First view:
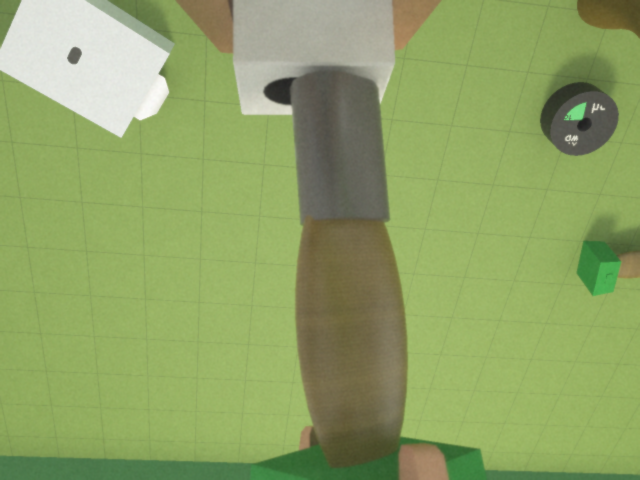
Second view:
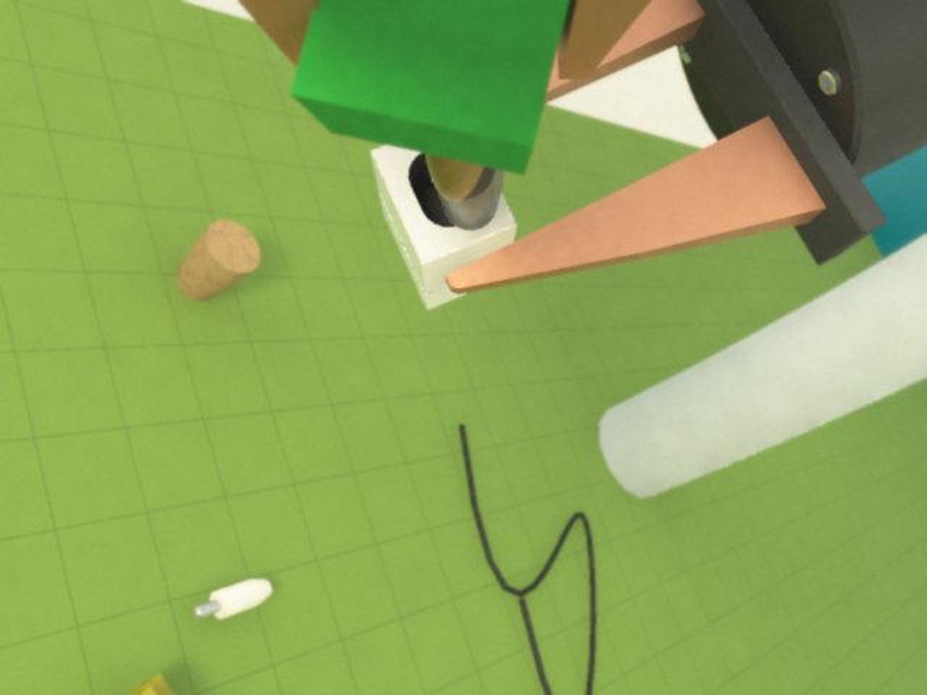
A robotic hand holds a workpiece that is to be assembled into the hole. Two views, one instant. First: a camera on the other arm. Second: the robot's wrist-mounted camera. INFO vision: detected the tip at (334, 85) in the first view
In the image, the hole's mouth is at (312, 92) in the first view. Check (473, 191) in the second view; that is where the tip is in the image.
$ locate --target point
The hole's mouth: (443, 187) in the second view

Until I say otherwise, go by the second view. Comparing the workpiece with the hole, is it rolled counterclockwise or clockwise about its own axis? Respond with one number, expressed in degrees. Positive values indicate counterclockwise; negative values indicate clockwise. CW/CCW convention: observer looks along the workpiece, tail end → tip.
-38

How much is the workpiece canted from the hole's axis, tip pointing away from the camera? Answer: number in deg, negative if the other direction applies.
6

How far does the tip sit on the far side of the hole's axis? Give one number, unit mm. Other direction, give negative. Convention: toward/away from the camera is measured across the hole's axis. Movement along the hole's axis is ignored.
-1.1

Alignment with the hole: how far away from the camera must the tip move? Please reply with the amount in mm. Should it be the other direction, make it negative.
1.1

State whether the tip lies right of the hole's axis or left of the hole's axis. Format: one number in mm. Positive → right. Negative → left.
6.1

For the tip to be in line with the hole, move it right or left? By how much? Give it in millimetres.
6.1 mm left

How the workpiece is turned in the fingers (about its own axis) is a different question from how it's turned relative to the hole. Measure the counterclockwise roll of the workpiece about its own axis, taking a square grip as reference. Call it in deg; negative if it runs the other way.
-15

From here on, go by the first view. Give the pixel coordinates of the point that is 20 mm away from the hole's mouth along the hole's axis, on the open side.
(314, 201)

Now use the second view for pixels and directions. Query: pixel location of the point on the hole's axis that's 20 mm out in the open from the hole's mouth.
(441, 144)

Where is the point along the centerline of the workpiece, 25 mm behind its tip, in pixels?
(466, 149)

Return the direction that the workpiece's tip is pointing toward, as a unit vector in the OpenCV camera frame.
[0.06, 0.11, 0.99]

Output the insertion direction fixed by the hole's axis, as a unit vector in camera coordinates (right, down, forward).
[-0.02, 0.21, 0.98]

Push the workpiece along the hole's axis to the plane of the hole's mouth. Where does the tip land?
(473, 193)

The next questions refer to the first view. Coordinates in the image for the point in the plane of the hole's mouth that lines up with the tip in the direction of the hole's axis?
(334, 79)
